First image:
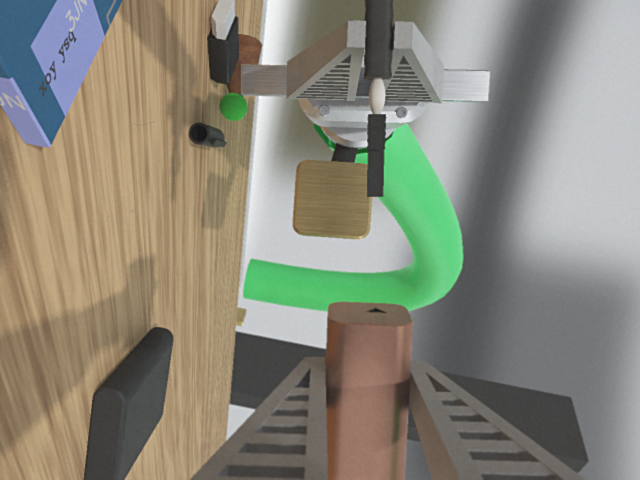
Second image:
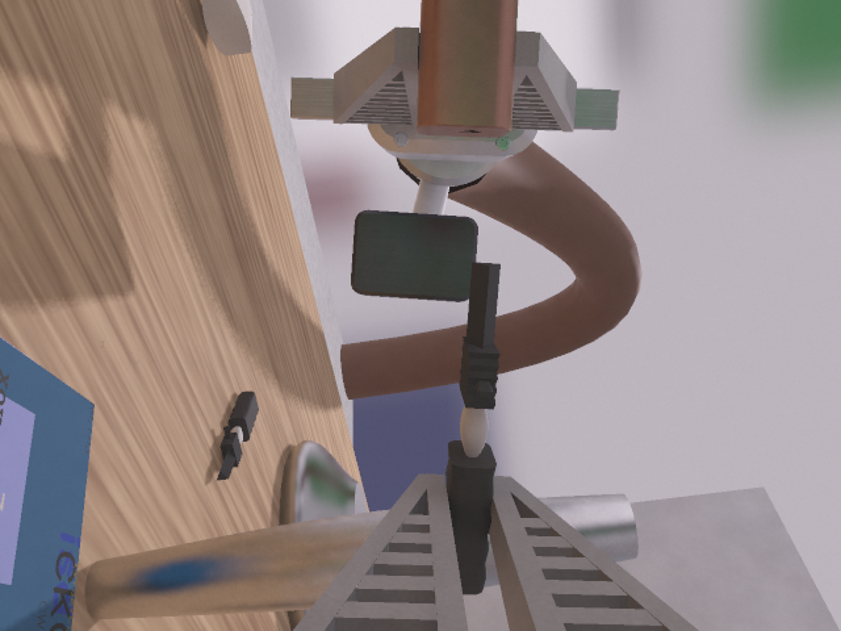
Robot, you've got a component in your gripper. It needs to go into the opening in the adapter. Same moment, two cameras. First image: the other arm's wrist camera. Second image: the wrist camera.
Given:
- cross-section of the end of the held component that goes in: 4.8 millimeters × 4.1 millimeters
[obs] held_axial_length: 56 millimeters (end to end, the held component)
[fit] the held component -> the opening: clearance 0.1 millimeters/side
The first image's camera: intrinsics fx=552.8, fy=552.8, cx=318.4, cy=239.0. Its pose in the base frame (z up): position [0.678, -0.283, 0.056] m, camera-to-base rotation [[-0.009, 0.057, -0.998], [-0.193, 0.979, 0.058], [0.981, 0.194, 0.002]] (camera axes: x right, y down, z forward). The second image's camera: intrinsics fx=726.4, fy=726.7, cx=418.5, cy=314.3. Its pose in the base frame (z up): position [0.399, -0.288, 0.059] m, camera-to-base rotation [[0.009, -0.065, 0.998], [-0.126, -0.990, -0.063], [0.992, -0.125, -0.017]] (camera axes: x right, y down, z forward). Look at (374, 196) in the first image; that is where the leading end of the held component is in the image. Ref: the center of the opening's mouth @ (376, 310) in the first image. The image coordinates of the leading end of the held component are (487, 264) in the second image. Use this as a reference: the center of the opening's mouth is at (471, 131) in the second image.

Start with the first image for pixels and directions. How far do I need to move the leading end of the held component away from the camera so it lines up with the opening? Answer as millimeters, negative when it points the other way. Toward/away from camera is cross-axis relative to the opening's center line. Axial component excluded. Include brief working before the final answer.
The first image: tip at (374, 196), opening at (376, 310)
The second image: tip at (487, 264), opening at (471, 131)
Let g be the gap along the axis, d the offset away from the first image's camera, and s the offset to the right in the first image
s ≈ -1.6 mm
In the first image it looks 32.7 mm out along the axis: 0.97 g + 0.25 d = 32.7
In the second image it looks 20.8 mm out along the axis: 0.99 g - 0.11 d + 0.02 s = 20.8
Solving: g = 24.9 mm, d = 34.3 mm
Final answer: -34.3

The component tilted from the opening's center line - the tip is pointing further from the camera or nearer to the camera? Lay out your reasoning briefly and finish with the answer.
Tip at (374, 196)
50 mm back along its center line: (378, 12)
If it were straight, that would be at (382, 15)
The difference has a component of 3.4 px nearer to the camera
At about 1.0 px/mm, that's 3.4 / 1.0 = 3.4 mm
Its rear end leans asin(3.4 / 50) = 4° that way, so its tip points further from the camera
Final answer: Further

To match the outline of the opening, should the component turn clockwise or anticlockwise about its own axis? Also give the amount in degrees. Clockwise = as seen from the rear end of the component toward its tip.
Hard to tell from this view: somewhere between 14° clockwise and 14° anticlockwise. I'd look again from closer, or from another side.
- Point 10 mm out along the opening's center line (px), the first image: (378, 268)
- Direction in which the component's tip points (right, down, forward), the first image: [0.00, 0.98, 0.20]
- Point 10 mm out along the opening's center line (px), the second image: (469, 181)
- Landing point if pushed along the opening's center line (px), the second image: (495, 107)
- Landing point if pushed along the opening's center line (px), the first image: (371, 280)

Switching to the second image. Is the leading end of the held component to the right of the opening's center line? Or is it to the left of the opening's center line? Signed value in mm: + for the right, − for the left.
4.1

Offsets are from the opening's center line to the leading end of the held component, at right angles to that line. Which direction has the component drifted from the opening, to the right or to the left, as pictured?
It has drifted to the right.
